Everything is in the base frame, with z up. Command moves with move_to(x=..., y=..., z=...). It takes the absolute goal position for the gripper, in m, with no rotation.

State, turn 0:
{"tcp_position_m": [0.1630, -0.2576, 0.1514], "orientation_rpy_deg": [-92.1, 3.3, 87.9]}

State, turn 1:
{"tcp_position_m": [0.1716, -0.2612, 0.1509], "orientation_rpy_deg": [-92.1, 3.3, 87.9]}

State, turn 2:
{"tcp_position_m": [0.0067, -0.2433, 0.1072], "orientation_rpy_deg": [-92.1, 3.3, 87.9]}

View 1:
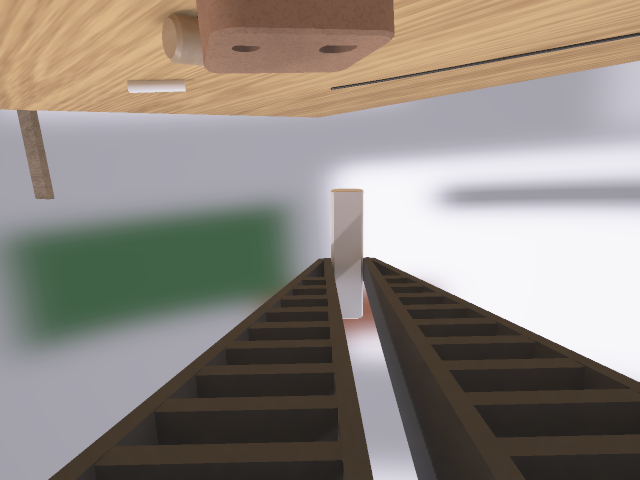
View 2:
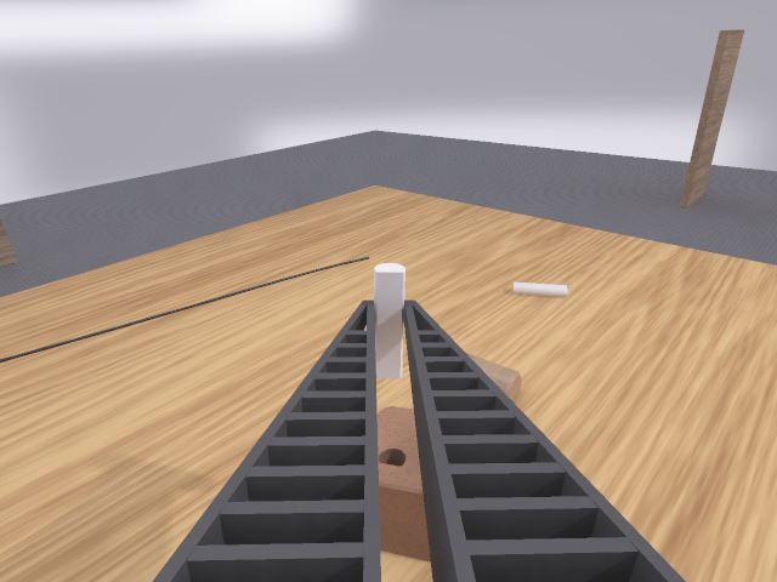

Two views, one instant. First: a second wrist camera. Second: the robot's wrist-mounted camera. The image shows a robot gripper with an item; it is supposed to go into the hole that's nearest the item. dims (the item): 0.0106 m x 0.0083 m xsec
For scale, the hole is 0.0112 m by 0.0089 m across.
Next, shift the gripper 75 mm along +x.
move_to(x=0.0817, y=-0.2433, z=0.1072)
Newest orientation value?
[-92.1, 3.3, 87.9]
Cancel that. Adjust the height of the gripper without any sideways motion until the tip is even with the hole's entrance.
move_to(x=0.0067, y=-0.2433, z=0.0655)
